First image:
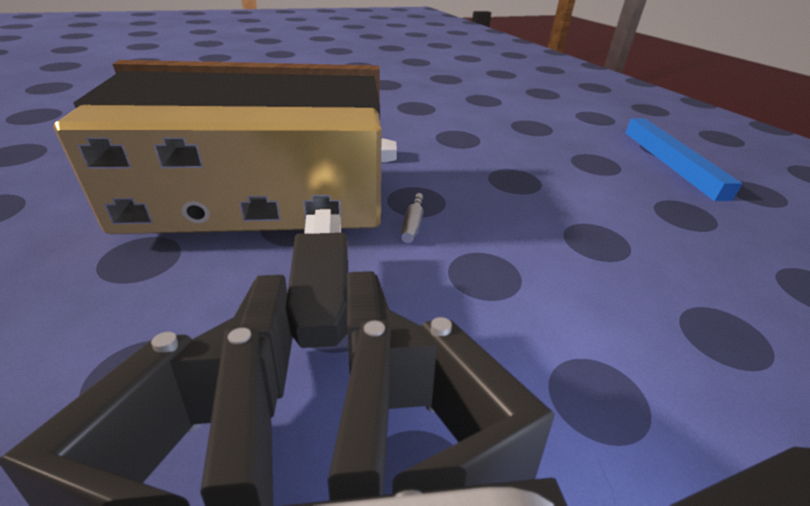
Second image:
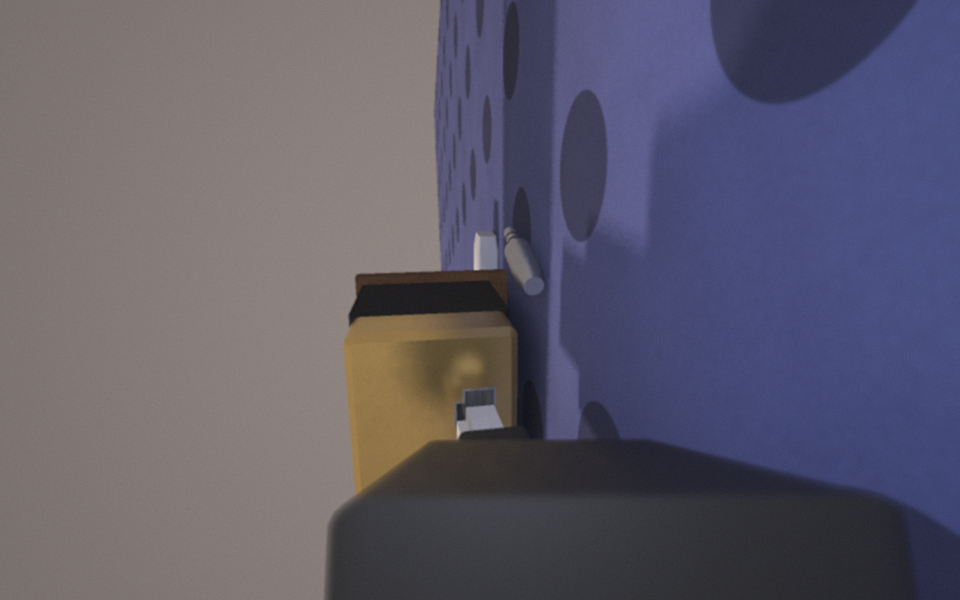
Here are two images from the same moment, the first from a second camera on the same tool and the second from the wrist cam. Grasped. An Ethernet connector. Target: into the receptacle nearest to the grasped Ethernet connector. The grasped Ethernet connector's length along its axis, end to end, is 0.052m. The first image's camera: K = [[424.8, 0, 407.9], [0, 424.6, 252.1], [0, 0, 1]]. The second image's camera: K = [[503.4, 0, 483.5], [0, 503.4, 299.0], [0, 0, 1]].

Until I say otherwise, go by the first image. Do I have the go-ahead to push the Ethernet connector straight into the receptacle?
Not yet. Tilt the Ethernet connector's tail end 3 deg toward the viewer, pivoting on its tip. Shift the Ethernet connector 0.9 mm to the left and 1.3 mm away from the viewer. Then push it straight in.
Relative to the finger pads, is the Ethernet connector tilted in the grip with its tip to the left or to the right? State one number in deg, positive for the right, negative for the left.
0
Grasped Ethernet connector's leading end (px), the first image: (324, 222)
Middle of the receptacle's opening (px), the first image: (322, 209)
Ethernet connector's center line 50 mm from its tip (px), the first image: (318, 332)
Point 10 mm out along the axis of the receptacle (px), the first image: (321, 224)
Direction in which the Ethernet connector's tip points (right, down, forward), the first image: [-0.12, -0.65, 0.75]
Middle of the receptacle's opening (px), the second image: (479, 412)
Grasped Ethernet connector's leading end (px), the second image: (480, 428)
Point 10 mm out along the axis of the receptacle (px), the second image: (484, 431)
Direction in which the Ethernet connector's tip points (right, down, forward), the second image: [-0.18, -0.24, 0.96]
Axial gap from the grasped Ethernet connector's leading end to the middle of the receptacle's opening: 10.1 mm
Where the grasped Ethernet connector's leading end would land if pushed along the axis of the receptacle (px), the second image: (475, 409)
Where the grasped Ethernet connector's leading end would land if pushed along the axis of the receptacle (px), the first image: (325, 207)
